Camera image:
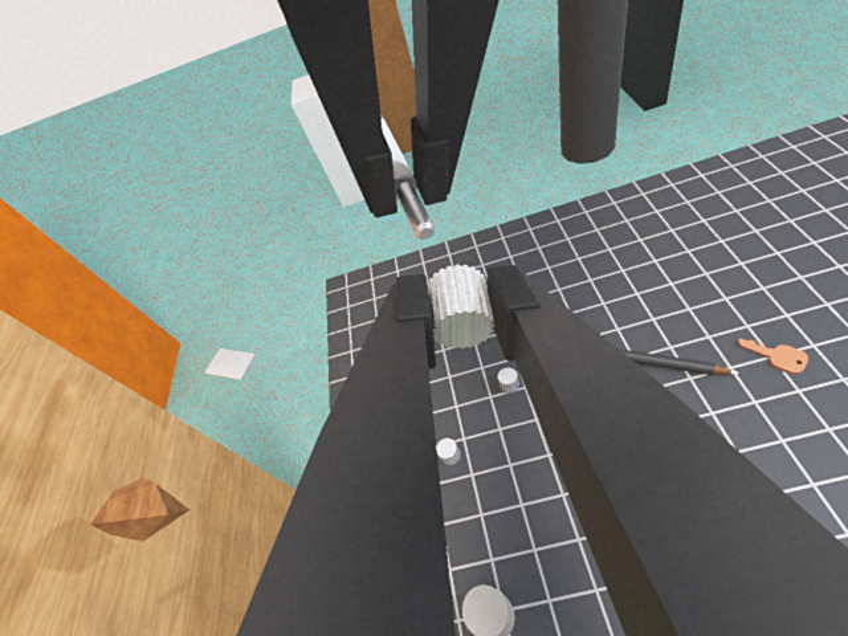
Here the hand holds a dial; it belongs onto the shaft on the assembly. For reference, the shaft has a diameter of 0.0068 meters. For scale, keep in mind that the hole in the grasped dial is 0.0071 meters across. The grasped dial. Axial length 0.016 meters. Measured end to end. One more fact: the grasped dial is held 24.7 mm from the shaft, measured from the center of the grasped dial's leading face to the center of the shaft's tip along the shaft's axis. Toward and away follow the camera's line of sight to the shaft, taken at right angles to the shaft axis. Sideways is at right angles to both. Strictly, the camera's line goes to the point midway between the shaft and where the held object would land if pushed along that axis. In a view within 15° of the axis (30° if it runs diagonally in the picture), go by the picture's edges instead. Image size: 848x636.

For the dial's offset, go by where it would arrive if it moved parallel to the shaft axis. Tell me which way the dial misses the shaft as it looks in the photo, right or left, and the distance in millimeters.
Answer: Right, 1.2 millimeters
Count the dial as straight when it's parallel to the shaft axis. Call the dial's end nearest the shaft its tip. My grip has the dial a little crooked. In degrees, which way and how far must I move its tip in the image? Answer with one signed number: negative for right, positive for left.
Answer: 12.6°
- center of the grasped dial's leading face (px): (456, 285)
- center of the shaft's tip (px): (426, 233)
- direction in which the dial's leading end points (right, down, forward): [-0.08, -0.80, 0.60]
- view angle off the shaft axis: 42.1 degrees
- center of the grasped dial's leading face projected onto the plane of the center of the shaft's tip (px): (430, 232)
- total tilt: 12.9 degrees
